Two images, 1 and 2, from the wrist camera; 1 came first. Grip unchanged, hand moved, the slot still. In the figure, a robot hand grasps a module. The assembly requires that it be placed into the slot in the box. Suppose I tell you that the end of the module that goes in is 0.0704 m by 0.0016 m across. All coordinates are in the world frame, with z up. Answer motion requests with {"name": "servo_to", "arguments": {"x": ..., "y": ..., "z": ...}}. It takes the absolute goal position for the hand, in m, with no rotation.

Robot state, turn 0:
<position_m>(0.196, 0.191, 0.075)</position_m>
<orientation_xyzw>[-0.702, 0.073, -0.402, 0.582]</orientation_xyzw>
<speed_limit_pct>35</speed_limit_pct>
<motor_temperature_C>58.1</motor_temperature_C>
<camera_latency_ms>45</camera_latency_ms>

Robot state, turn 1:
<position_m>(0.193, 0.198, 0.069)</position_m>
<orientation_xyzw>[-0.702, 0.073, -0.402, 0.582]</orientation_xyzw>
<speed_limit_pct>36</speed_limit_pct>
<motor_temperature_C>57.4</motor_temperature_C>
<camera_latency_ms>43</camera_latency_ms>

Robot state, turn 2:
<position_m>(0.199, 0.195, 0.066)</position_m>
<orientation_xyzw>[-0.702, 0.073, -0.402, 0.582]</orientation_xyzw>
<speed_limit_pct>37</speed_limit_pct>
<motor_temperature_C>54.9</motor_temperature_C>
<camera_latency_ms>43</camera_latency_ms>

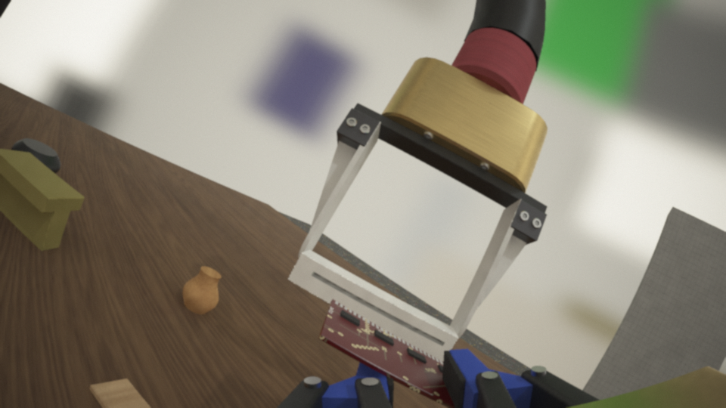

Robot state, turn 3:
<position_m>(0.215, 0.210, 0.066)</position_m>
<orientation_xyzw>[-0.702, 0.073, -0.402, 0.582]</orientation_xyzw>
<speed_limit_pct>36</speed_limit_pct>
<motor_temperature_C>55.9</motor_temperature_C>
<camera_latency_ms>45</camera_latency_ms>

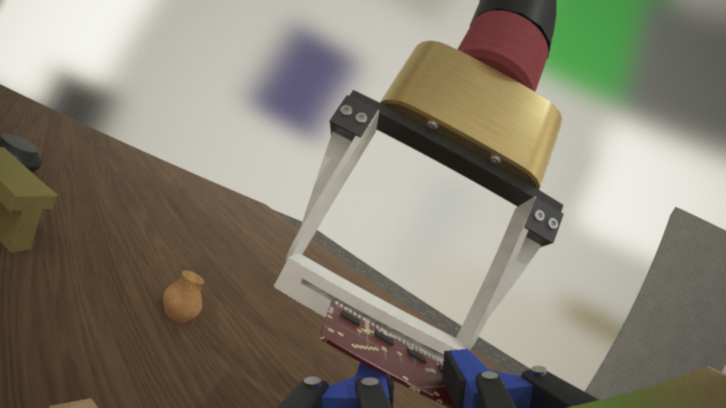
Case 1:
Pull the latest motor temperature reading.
55.9 C
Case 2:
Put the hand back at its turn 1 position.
{"name": "servo_to", "arguments": {"x": 0.193, "y": 0.198, "z": 0.069}}
